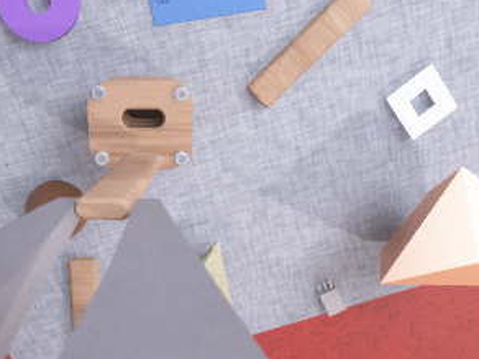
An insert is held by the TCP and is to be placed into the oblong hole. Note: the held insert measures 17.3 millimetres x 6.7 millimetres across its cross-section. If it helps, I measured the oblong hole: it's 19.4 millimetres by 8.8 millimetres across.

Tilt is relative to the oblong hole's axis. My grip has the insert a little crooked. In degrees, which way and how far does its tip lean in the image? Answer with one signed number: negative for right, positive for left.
-7°
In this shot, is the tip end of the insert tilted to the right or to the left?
It's tilted to the right.
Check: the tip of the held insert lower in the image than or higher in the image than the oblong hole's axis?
lower
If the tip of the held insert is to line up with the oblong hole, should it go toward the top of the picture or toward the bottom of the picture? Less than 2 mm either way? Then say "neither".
up
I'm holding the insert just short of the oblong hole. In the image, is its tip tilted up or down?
Down
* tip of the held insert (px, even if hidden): [144, 159]
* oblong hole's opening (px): [142, 118]
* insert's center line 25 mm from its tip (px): [133, 171]
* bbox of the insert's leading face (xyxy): [127, 154, 160, 164]
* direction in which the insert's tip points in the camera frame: [0.05, -0.26, 0.96]
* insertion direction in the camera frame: [-0.07, -0.29, 0.96]
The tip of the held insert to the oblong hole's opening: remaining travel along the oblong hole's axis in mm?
Can't tell exactly from nearly end-on: roughly 0 to 17 mm. A side view would help.
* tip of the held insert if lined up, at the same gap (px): [141, 121]
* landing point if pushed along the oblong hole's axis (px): [144, 154]
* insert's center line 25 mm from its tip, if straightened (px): [141, 173]
